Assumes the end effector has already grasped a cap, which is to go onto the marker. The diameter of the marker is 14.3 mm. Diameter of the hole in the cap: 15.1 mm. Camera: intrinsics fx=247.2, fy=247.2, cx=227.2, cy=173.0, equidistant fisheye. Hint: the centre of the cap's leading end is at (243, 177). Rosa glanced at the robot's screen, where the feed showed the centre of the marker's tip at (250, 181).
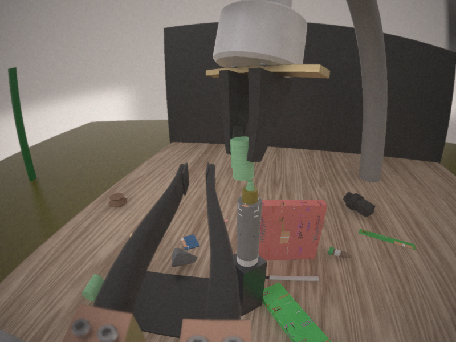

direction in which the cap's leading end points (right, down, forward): [0.05, 0.94, 0.34]
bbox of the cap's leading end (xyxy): [233, 173, 253, 180]
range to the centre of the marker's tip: 20.9 cm
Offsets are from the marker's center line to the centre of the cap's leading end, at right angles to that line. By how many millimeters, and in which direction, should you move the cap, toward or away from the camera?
6 mm toward the camera
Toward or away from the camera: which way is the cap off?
Away from the camera
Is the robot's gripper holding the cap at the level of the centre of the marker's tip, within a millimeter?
yes
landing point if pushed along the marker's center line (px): (243, 177)
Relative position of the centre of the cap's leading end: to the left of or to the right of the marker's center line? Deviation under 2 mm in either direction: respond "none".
left
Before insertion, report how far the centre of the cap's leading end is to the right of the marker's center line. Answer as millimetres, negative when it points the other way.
-6
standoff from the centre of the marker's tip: 1 mm
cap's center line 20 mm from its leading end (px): (242, 154)
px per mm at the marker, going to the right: 1.2
